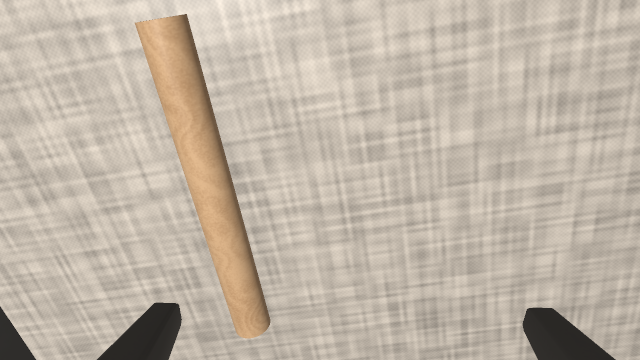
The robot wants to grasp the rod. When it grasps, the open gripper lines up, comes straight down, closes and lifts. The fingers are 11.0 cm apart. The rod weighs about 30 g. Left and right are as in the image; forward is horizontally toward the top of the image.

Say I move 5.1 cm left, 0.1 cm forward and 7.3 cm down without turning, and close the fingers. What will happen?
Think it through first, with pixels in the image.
Open fingertips: (124, 199) and (350, 202)
Their height above the table: 0.8 cm
Way in: clear.
The fingers overlap it by 1.2 cm from their tips.
Width at the pads: 2.0 cm
Once gripped, the pads press on it about 5° from head-on.
Weight: about 30 g
Center of mass: (215, 198), 0.2 cm horizontally from the middle of where it's gripped
The pads can hold that.
Answer: It's held firmly, and lifts cleanly.

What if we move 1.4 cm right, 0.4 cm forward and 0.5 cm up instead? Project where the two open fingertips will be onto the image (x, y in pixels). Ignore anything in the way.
(219, 313) and (582, 318)

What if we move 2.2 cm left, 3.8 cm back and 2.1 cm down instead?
(158, 344) and (427, 347)

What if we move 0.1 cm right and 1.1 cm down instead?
(193, 288) and (512, 292)
